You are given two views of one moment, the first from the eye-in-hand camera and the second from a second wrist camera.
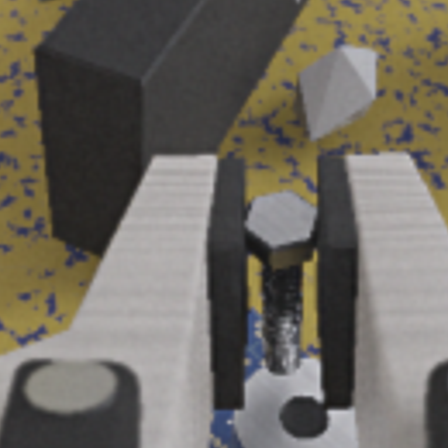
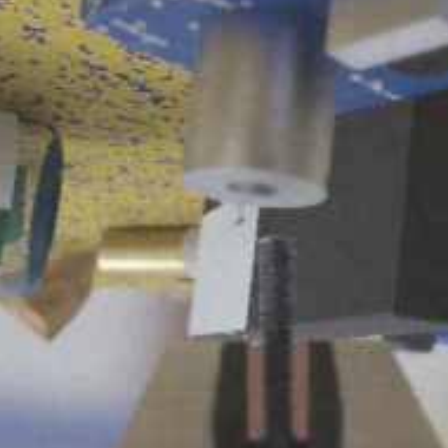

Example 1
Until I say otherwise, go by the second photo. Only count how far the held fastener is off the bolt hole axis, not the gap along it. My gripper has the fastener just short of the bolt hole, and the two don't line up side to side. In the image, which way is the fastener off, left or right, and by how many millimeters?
Right, 3 mm

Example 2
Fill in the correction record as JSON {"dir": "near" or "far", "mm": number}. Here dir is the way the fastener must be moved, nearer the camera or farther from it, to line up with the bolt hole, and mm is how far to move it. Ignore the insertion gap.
{"dir": "near", "mm": 4}

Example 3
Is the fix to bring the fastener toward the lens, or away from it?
Toward the lens, 4 mm.

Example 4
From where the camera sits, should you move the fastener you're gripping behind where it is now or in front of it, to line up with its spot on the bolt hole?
In front

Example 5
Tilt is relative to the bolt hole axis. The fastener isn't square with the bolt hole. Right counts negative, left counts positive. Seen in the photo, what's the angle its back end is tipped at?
-7°

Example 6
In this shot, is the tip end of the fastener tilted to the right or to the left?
It's tilted to the left.

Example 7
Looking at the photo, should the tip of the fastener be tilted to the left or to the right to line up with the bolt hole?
To the right.
